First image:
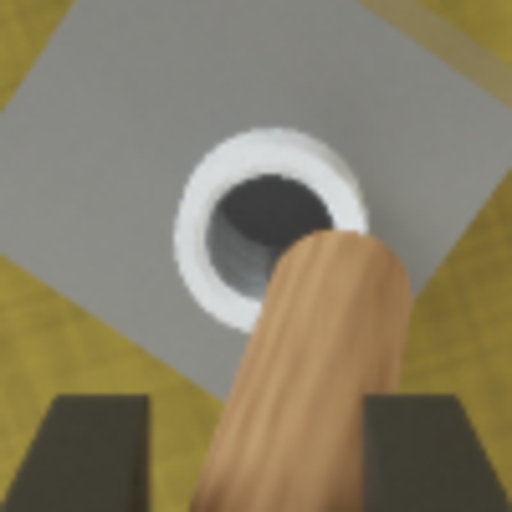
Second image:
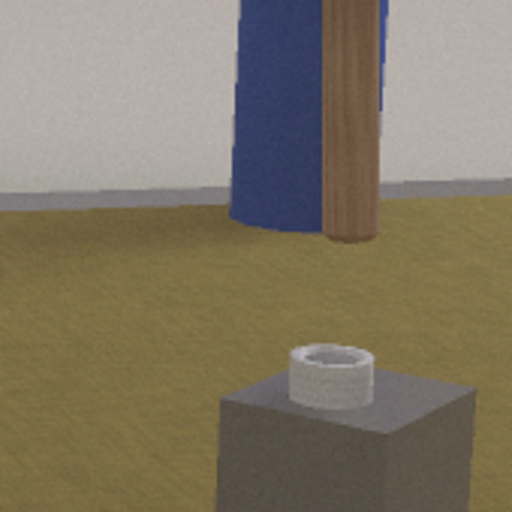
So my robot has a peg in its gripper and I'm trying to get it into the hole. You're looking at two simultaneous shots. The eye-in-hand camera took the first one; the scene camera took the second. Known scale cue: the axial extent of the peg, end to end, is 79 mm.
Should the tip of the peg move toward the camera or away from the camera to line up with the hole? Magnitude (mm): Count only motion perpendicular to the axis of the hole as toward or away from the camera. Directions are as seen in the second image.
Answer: 6.5 mm away
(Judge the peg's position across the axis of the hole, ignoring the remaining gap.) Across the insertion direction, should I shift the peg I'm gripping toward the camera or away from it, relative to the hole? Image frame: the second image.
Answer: I should shift it away from the camera.
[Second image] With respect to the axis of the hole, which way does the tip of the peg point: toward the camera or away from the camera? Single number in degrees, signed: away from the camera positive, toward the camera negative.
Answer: -4
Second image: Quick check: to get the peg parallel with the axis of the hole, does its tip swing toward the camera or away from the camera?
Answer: away
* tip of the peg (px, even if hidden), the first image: (341, 292)
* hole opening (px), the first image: (270, 241)
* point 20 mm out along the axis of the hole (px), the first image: (264, 290)
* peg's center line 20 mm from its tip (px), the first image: (322, 365)
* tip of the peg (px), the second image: (350, 240)
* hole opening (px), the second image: (332, 355)
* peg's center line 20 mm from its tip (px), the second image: (350, 147)
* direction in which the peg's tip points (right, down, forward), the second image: [0.01, 0.99, 0.11]
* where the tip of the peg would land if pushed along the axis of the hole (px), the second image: (343, 364)
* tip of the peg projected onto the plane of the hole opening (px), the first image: (341, 224)
